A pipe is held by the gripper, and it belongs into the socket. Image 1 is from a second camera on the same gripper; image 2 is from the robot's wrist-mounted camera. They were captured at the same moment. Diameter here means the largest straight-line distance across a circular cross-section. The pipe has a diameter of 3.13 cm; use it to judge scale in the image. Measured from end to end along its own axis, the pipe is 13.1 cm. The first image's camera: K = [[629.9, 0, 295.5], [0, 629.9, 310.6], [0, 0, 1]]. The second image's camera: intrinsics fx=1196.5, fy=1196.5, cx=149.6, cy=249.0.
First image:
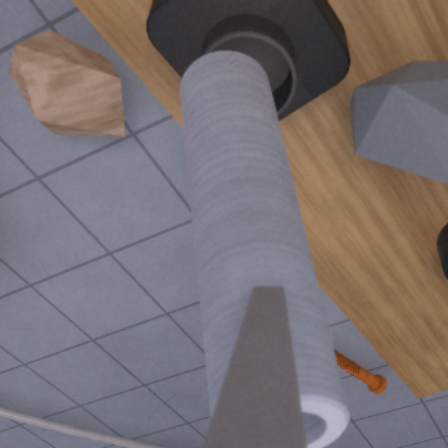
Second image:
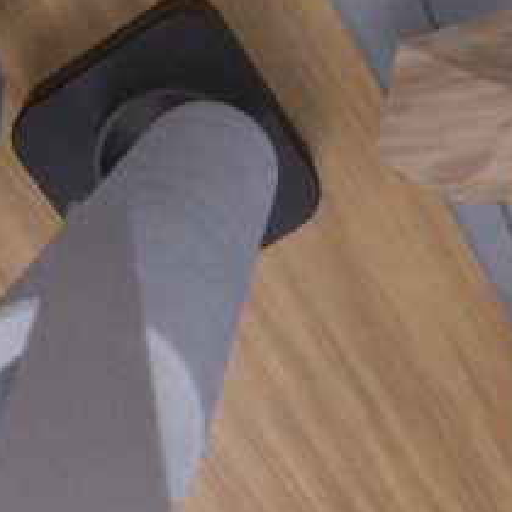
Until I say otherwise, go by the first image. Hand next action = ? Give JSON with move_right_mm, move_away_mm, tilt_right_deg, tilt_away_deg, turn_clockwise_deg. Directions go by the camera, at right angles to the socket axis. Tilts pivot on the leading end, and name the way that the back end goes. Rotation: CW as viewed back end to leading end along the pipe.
{"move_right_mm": 7.5, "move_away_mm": -1.4, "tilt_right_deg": -8, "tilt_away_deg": -4, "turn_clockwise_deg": 0}
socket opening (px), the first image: x=247, y=81
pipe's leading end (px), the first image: x=225, y=92
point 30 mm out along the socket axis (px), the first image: x=245, y=127
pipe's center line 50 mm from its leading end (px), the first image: x=241, y=190
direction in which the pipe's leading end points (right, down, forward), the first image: [-0.16, -0.79, 0.59]
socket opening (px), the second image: x=171, y=164
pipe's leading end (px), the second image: x=205, y=172
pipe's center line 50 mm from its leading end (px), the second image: x=171, y=235
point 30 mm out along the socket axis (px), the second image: x=169, y=211
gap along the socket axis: 0.0068 m
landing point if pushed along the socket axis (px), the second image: x=205, y=163
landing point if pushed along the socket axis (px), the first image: x=226, y=82
